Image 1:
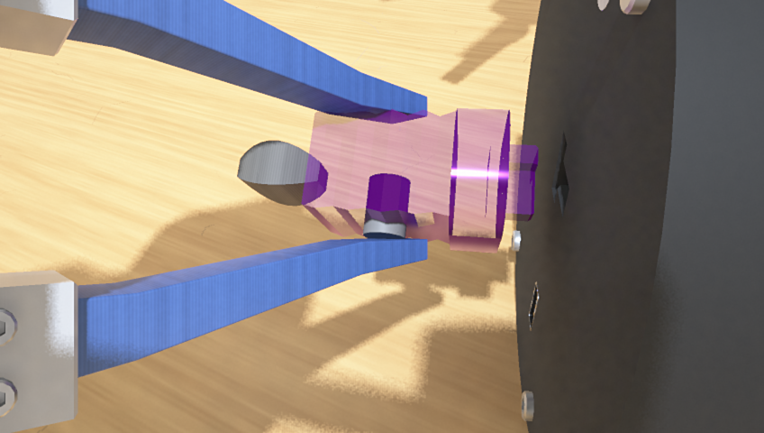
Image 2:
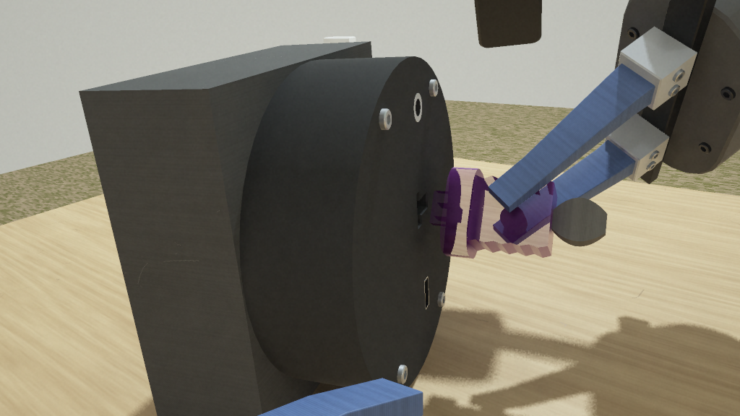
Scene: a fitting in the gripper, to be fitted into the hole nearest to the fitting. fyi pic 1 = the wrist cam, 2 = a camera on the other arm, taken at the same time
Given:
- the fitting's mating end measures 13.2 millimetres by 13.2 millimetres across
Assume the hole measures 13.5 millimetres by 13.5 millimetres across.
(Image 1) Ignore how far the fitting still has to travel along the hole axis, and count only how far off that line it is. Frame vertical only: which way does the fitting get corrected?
Toward the top
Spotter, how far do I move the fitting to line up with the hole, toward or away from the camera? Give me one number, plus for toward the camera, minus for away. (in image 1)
+1.1 mm
